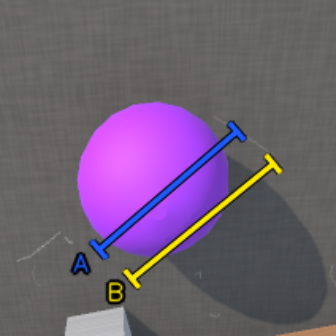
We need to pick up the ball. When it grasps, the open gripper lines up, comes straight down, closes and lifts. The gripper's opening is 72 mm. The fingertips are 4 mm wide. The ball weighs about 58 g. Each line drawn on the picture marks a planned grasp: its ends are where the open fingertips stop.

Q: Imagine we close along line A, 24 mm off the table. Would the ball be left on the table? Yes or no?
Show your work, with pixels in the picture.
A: Open fingertips: [99, 249] and [236, 131]
Way in: clear.
The fingers overlap it by 32 mm from their tips.
Width at the pads: 55 mm
Once gripped, the pads press on it about 20° from head-on.
Weight: about 58 g
Center of mass: [152, 182], 8 mm horizontally from the middle of where it's gripped
The pads can hold that.
Answer: No
